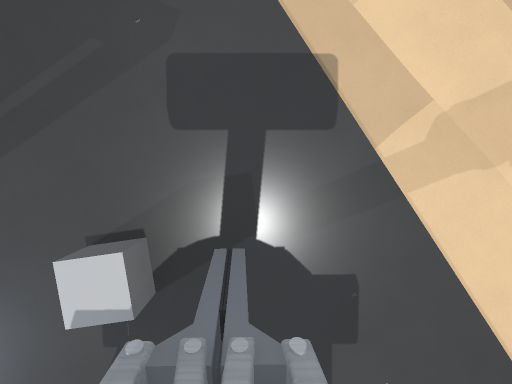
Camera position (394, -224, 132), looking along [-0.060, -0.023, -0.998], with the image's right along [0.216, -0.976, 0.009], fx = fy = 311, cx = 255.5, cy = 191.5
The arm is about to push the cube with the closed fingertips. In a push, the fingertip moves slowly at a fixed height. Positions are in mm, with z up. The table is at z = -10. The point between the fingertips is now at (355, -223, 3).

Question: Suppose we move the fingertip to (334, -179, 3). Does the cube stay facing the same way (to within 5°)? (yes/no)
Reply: no

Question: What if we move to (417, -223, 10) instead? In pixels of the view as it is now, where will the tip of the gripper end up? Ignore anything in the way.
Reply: (263, 112)
